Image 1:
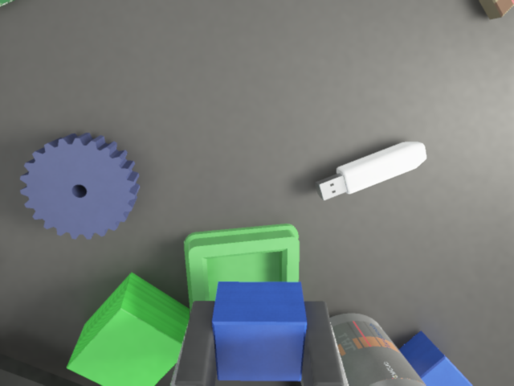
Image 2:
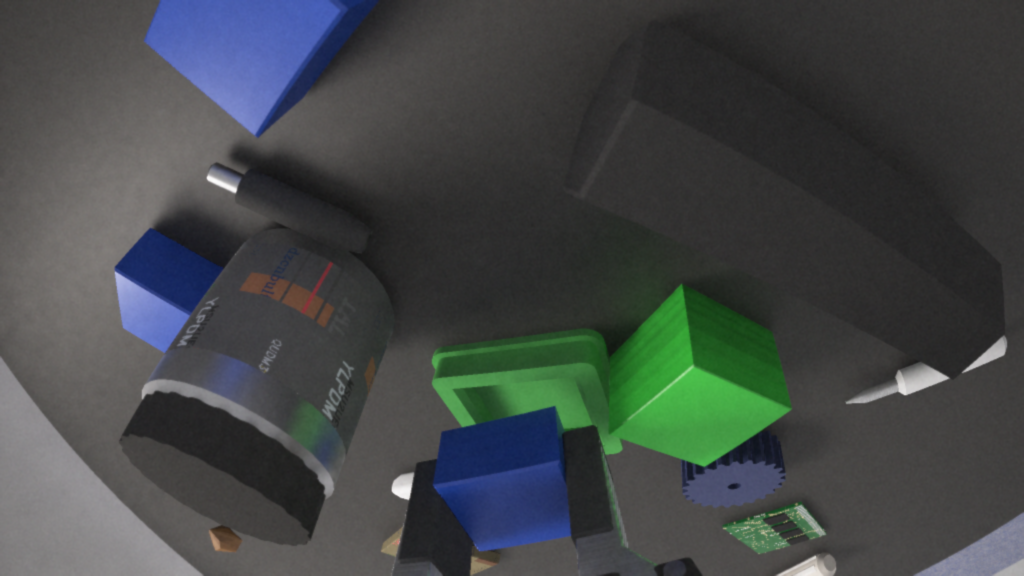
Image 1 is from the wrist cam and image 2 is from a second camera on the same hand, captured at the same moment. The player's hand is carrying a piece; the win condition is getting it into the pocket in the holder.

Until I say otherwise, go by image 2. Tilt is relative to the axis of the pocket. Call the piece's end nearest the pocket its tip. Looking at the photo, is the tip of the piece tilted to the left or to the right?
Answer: To the left.

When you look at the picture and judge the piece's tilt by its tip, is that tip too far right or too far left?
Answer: The tip is too far left.

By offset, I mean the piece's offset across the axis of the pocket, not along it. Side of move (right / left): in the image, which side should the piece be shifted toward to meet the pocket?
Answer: Right

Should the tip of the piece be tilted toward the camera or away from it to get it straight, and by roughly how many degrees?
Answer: Toward the camera, 14.2°

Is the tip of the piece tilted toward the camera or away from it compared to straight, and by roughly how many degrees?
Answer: Away from the camera, 14.2°
